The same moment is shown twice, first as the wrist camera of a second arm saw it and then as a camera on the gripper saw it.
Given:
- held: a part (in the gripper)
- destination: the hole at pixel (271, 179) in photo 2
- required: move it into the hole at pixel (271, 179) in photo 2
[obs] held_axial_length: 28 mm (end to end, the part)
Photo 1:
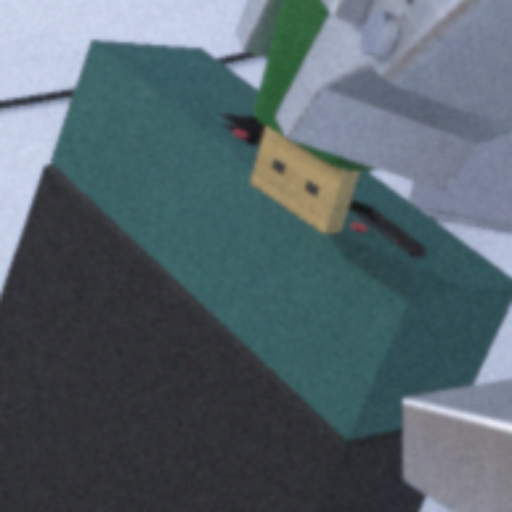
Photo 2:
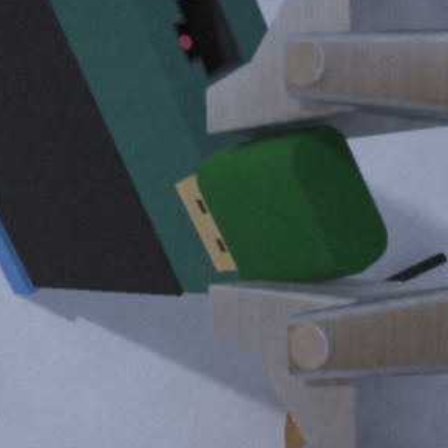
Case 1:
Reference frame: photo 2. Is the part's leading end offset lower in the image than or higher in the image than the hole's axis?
lower
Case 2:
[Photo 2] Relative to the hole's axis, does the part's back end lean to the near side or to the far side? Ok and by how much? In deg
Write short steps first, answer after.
If it were straight, the part would be seen about 37° from end-on
It's seen about 33° from end-on
Its back end leans 37 - 33 = 4° to the near side, so its leading end points to the far side
=> 4° to the near side
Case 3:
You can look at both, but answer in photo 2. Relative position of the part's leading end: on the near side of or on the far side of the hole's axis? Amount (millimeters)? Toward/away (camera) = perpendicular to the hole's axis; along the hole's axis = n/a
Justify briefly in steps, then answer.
Photo 2: leading end at [206, 221], hole at [271, 179]
Photo 1: leading end at [299, 207], hole at [385, 227]
Let g be the gap along the axis, d the offset away from photo 2's camera, and s the offset downward in photo 2
s ≈ 5.2 mm
In photo 2 it looks -10.0 mm out along the axis: 0.67 g + 0.74 d - 0.02 s = -10.0
In photo 1 it looks -10.6 mm across the axis (right is positive): 0.84 d + 0.54 s = -10.6
Solving: g = 2.9 mm, d = -16.0 mm
=> 16.0 mm to the near side
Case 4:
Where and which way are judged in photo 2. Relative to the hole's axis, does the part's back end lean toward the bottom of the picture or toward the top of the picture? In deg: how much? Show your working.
Leading end at [206, 221]
20 mm back along its center line: [294, 207]
If it were straight, that would be at [305, 213]
The difference has a component of 7.6 px toward the top of the picture
At about 8.16 px/mm, that's 7.6 / 8.16 = 0.9 mm
Its back end leans asin(0.9 / 20) = 3° that way, so its leading end points toward the bottom of the picture
=> 3° up
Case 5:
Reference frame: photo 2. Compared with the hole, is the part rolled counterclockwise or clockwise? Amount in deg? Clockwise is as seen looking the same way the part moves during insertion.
0°
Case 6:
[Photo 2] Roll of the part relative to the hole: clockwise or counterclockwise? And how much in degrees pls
0°
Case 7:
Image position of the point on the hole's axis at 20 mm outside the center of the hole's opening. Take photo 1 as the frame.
[444, 91]
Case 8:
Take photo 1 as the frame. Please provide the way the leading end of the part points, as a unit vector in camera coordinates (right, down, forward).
[-0.26, 0.92, 0.30]
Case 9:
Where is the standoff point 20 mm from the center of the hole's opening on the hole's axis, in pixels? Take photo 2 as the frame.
[370, 166]
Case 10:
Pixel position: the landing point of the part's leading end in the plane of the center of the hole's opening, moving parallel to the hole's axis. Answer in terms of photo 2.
[195, 222]
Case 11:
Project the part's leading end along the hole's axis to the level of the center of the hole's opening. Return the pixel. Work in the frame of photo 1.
[291, 227]
